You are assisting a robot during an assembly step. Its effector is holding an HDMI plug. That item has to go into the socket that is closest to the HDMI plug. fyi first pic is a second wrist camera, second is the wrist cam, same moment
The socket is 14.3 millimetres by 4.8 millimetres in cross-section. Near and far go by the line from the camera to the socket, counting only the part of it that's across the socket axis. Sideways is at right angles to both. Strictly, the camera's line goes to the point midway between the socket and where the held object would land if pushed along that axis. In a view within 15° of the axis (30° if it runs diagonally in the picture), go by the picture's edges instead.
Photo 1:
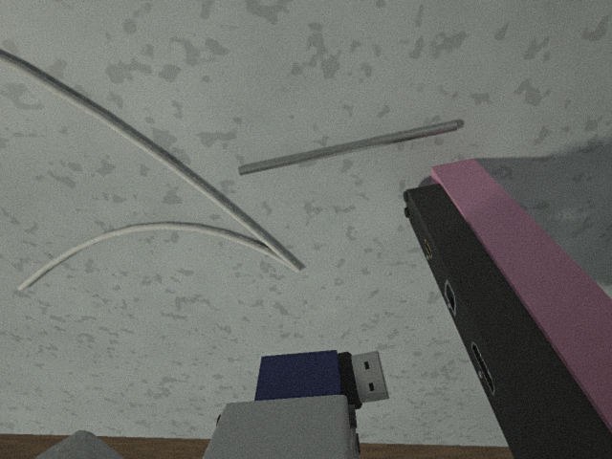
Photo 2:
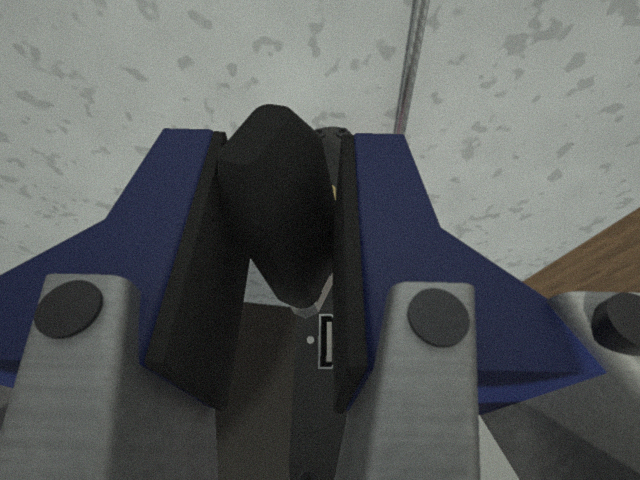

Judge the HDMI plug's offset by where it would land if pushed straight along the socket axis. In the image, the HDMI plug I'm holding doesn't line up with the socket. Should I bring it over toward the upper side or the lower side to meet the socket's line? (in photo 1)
lower

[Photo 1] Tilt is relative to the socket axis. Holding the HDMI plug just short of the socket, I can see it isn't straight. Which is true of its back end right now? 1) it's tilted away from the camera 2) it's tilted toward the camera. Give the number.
1

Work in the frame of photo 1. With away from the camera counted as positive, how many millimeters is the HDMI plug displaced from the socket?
2 mm

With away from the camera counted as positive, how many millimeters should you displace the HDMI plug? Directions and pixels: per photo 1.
-2 mm

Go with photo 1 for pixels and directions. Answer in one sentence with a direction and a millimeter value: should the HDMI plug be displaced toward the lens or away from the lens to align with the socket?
It should be displaced 2 mm toward the lens.

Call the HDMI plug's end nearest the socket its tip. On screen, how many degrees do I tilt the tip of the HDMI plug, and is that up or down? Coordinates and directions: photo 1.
3°, down

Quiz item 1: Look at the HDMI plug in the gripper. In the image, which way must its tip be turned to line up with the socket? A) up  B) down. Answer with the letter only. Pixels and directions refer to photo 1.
B
